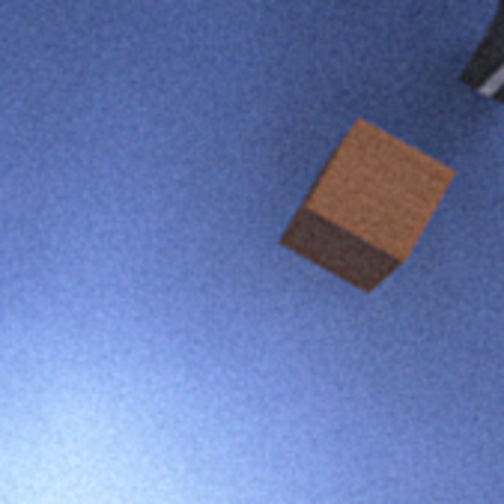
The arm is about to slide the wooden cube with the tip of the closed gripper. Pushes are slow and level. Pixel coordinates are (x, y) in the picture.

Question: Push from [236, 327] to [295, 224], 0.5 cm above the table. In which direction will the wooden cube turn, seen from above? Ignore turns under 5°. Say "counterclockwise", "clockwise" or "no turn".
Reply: clockwise
